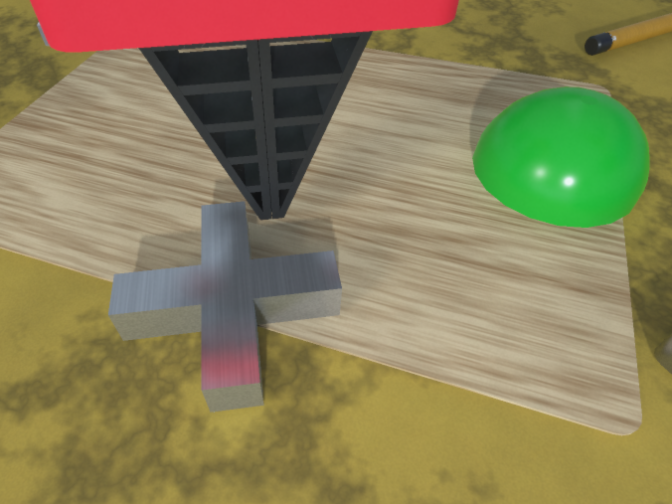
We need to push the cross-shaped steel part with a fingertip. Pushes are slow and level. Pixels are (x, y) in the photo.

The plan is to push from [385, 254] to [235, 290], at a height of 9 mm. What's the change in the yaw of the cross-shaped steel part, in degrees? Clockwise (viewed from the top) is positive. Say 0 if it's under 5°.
0

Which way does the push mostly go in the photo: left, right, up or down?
left
